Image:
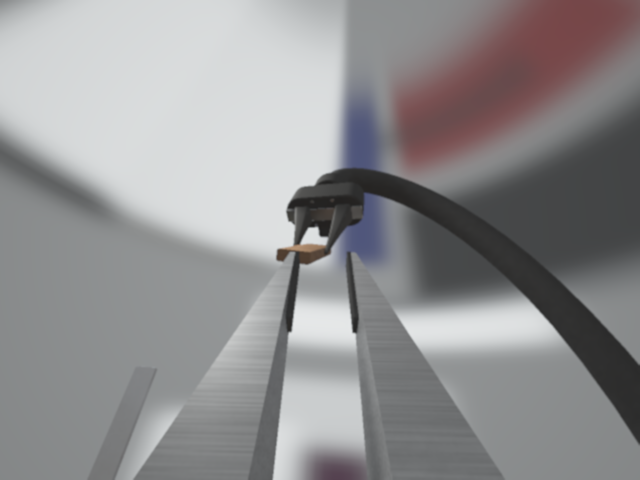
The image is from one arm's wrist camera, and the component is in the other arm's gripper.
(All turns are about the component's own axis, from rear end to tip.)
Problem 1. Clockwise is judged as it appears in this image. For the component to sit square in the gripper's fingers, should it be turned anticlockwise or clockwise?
anticlockwise
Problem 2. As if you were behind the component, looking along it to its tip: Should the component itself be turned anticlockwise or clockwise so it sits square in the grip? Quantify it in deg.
clockwise, 8 degrees
